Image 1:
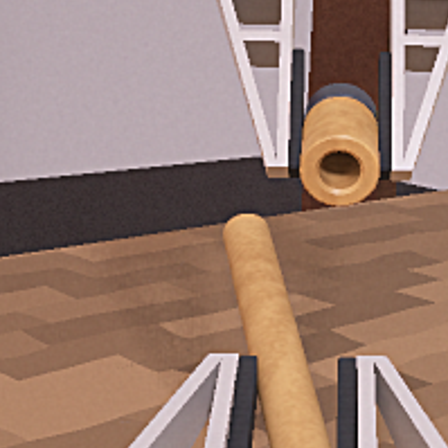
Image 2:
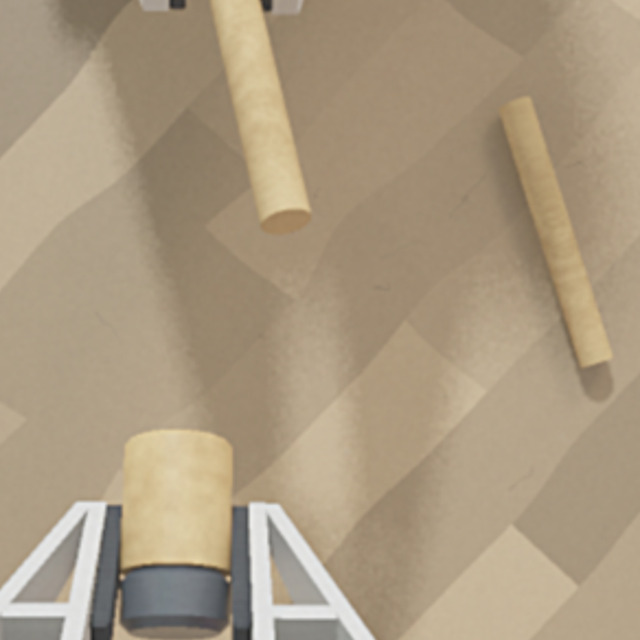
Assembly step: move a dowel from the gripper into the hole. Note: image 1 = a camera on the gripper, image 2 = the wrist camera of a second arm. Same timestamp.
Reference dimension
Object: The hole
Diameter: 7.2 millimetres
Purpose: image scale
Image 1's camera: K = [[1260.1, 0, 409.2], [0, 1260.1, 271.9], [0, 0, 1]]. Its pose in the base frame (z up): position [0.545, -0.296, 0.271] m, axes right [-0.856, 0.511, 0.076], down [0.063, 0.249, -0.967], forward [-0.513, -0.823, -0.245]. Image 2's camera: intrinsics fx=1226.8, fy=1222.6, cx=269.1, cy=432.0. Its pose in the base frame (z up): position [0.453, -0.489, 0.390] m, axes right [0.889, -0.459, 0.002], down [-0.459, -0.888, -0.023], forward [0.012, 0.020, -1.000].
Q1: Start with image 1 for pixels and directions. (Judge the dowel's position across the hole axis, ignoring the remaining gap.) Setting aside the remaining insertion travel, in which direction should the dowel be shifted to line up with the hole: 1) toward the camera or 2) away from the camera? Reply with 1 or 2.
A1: 2
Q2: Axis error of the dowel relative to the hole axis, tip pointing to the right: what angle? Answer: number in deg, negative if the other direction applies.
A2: -11
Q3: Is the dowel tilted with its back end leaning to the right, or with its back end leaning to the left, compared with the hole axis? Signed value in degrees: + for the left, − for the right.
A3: -11
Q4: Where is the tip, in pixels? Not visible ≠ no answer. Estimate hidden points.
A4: [246, 233]
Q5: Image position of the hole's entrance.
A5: [339, 172]
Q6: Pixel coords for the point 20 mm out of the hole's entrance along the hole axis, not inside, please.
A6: [338, 229]
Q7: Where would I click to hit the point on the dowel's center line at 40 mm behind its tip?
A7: [288, 398]
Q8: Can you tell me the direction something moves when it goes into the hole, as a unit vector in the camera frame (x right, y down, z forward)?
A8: [-0.04, -0.52, 0.86]
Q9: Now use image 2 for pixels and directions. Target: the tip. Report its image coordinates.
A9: [286, 221]
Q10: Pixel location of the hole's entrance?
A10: [178, 445]
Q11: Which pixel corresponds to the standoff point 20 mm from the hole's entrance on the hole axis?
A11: [181, 301]
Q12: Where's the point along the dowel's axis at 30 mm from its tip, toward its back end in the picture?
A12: [242, 33]
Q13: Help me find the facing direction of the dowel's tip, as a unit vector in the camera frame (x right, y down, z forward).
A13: [0.20, 0.93, -0.31]
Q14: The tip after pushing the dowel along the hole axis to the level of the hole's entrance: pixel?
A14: [287, 436]
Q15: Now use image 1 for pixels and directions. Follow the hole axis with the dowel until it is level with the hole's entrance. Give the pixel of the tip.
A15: [259, 146]
